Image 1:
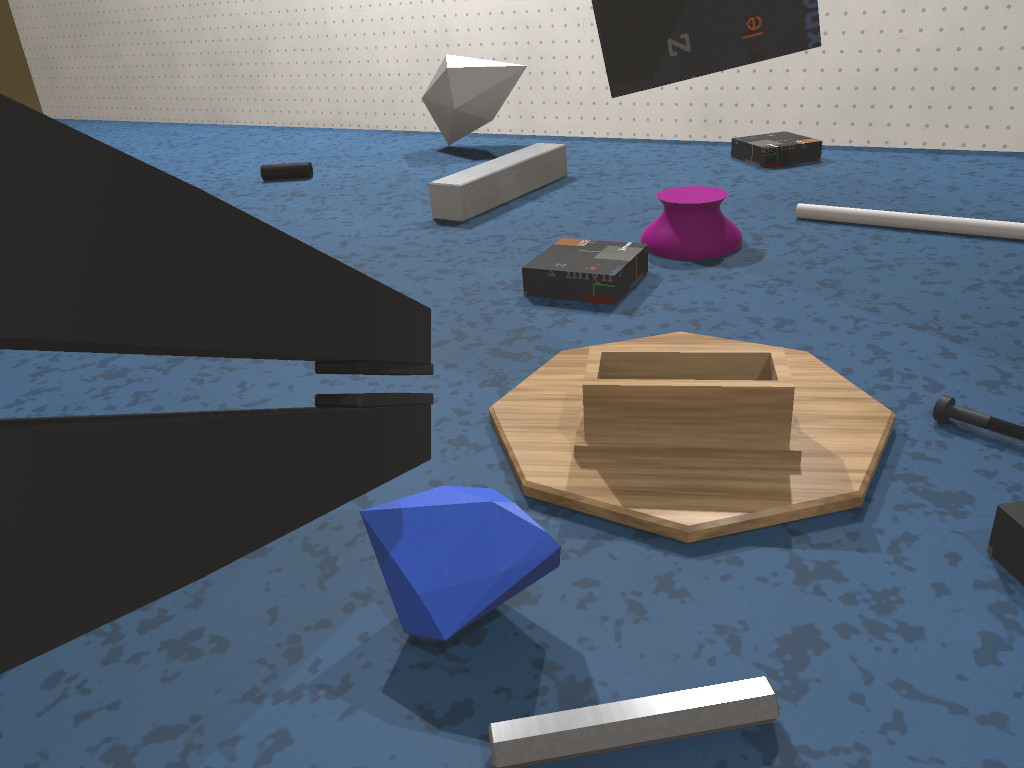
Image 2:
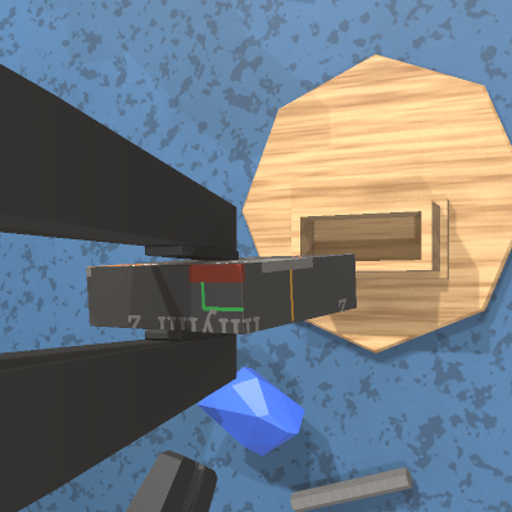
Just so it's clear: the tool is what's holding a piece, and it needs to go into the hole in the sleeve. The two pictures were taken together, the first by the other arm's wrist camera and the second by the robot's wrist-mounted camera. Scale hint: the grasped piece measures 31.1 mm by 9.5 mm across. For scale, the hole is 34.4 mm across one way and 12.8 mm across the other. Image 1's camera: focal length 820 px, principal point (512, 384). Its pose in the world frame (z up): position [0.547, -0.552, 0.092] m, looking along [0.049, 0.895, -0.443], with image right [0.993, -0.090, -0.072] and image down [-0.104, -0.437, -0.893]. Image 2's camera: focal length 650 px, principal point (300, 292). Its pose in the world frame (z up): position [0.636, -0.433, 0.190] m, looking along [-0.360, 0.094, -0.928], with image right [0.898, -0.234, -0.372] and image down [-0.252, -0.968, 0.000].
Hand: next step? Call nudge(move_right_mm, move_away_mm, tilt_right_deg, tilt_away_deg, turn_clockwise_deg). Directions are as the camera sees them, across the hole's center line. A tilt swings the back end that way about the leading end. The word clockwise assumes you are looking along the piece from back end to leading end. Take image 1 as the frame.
nudge(-3.0, 12.7, 10, 6, 0)

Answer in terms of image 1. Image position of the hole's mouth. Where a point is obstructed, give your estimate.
(685, 365)

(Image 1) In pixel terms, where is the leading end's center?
(711, 66)

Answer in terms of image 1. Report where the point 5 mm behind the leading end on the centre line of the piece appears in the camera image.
(706, 33)

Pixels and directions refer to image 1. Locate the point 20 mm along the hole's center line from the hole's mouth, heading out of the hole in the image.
(687, 270)

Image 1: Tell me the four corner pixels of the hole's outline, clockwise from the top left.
(601, 352), (770, 352), (778, 380), (597, 378)

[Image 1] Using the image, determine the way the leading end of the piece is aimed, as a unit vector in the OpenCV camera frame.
[0.27, 0.84, 0.48]

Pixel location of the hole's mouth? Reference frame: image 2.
(358, 237)

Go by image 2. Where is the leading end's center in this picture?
(283, 281)

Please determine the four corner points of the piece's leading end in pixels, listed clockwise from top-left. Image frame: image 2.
(218, 257), (355, 254), (357, 308), (220, 304)

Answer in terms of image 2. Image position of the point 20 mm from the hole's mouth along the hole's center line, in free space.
(334, 231)

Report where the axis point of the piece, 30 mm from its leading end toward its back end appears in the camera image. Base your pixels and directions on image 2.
(171, 296)

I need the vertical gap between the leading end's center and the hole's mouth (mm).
57.6 mm

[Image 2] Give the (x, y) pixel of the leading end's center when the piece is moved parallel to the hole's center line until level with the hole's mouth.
(367, 284)

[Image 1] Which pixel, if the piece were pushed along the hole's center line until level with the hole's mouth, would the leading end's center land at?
(700, 395)

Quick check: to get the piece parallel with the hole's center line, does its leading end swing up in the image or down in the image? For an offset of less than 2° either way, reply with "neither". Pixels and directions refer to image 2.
down

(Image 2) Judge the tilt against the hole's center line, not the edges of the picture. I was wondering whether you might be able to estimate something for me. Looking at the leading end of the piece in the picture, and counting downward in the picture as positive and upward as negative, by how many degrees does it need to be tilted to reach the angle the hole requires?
+7°

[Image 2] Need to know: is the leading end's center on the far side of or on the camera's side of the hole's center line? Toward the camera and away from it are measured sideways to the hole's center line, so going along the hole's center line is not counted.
camera's side

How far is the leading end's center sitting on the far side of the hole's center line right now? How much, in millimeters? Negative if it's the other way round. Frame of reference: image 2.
-4.6
